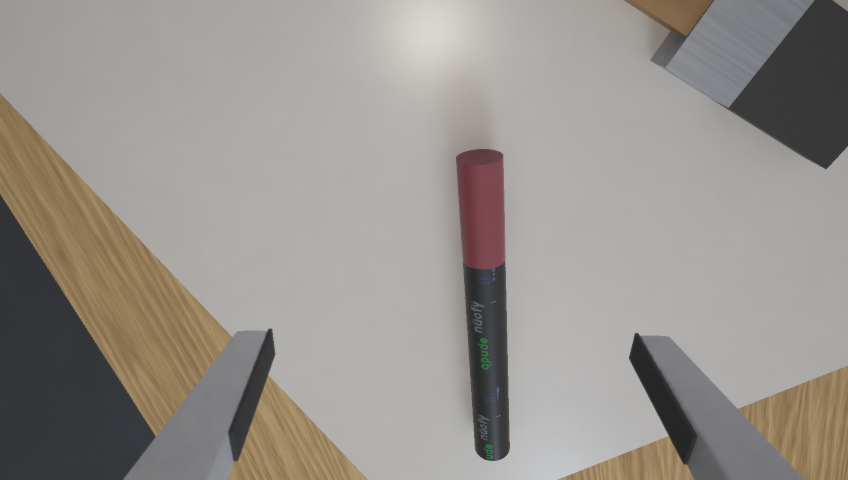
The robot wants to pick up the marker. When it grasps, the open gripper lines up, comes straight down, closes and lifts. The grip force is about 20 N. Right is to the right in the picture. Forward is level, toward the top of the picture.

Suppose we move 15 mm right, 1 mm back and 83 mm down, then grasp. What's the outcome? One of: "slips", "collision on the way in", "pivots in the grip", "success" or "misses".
success

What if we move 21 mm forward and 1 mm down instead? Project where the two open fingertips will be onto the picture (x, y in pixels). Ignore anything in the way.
(262, 261) and (647, 267)

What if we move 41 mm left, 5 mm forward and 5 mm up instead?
(78, 338) and (459, 343)

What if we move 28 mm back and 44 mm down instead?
(315, 326) and (570, 329)
